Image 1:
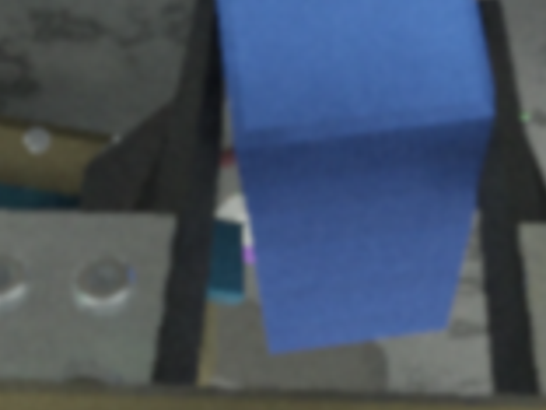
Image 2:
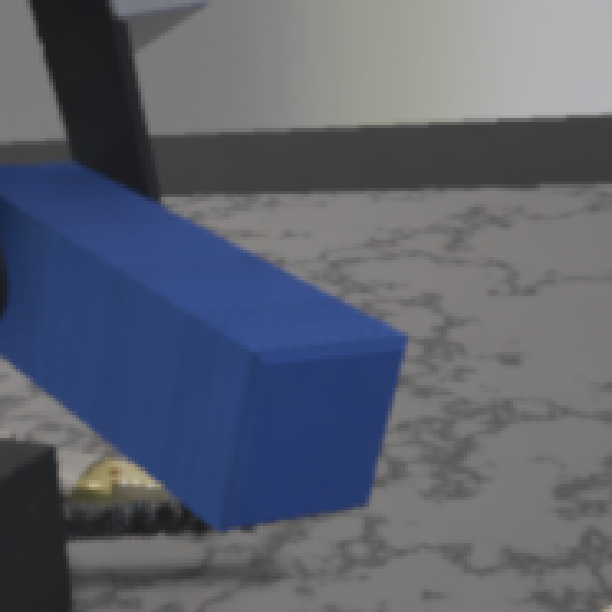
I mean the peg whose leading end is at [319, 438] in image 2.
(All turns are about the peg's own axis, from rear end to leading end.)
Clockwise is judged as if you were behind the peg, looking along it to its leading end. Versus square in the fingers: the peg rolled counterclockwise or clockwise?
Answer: Counterclockwise

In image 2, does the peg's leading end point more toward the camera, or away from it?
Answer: Toward

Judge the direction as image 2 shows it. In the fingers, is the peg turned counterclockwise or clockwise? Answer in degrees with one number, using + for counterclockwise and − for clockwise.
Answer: -8.9

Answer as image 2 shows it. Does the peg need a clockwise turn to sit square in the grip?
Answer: No
